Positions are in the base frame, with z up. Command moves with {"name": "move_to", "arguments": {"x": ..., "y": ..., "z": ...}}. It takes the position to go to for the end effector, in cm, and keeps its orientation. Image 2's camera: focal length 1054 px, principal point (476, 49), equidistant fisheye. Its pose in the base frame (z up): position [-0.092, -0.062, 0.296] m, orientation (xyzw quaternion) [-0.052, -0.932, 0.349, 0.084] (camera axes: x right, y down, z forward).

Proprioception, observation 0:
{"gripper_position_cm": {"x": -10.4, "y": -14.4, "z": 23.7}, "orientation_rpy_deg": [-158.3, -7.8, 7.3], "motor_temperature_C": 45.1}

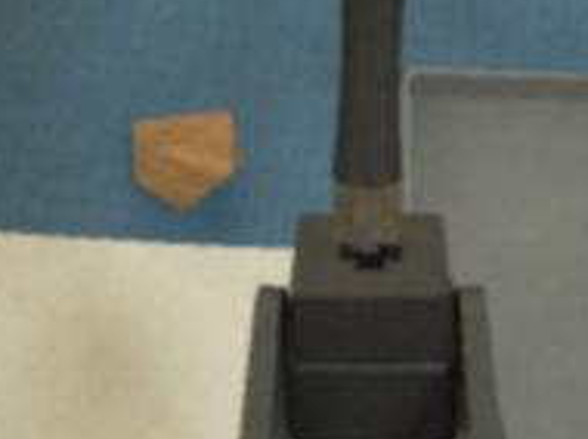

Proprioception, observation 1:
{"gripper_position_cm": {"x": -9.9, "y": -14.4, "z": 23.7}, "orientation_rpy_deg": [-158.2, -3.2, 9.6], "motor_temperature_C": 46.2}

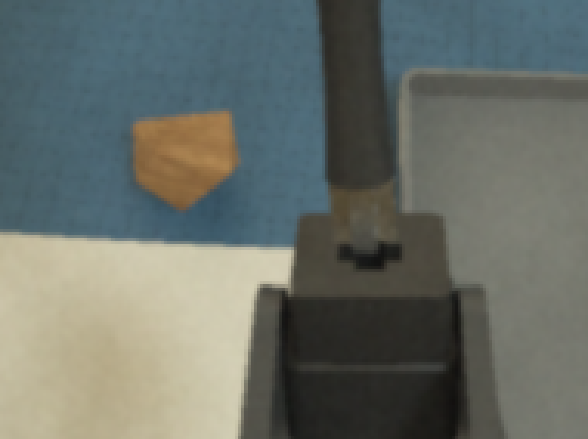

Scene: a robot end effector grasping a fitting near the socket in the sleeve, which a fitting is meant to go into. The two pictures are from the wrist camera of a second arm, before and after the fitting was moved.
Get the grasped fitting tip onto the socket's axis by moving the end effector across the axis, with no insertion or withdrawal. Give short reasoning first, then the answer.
Now at {"x": -9.9, "y": -14.4, "z": 23.7}
Move by {"x": -0.2, "y": -1.1, "z": -0.5}
x: -9.9 - 0.2 = -10.1
y: -14.4 - 1.1 = -15.5
z: 23.7 - 0.5 = 23.2
Final answer: {"name": "move_to", "arguments": {"x": -10.1, "y": -15.5, "z": 23.2}}
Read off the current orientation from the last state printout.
[-158.2, -3.2, 9.6]
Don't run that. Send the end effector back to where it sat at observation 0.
{"name": "move_to", "arguments": {"x": -10.4, "y": -14.4, "z": 23.7}}
